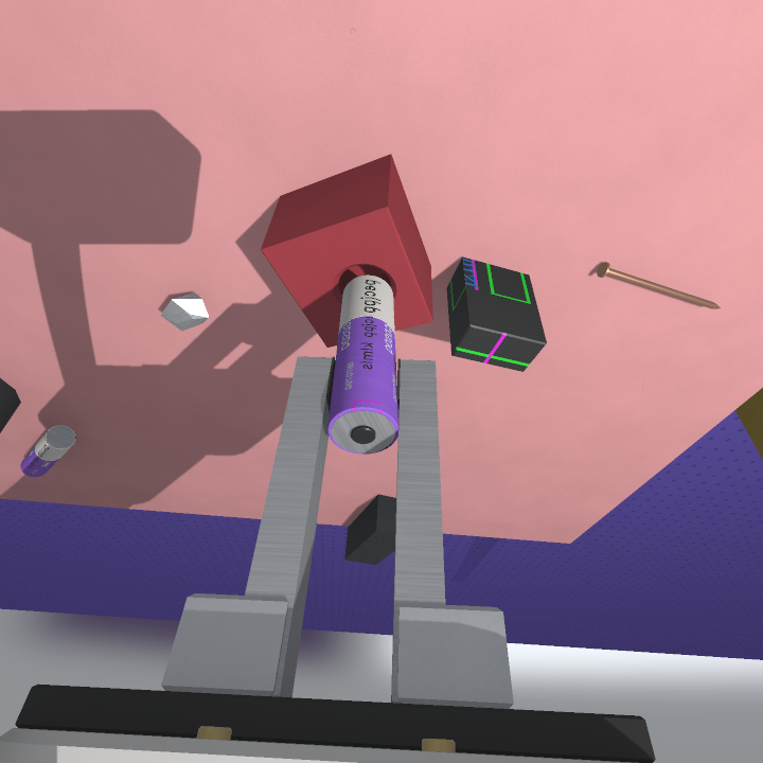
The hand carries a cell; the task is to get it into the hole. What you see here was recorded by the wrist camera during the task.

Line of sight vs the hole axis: 39.3°
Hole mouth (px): (364, 290)
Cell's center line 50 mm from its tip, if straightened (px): (357, 408)
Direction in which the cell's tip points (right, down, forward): [0.00, -0.69, 0.73]
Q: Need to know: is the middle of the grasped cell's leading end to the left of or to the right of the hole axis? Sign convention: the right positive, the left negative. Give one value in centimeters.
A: 0.15
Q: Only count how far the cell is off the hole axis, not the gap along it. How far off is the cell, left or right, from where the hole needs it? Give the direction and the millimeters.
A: 1.5 mm right
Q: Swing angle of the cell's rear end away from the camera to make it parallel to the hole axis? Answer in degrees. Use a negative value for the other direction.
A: 8.3
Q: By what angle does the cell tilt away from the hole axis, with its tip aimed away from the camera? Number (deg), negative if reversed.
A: 8.3
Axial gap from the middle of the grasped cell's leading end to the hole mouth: 0.35 cm
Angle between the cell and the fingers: 8.5°
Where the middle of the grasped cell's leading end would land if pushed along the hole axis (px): (368, 291)
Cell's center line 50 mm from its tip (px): (364, 392)
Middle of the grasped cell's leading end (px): (368, 297)
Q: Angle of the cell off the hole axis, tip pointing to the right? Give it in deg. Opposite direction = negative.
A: -1.8
